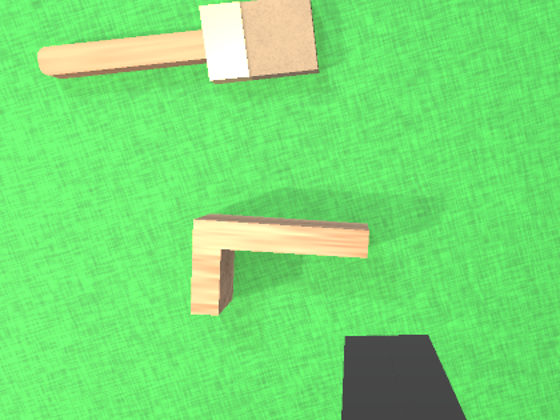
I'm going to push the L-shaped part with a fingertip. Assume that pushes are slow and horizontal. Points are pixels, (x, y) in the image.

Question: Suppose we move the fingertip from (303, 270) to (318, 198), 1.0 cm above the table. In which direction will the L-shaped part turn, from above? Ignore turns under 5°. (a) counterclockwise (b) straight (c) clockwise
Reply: a
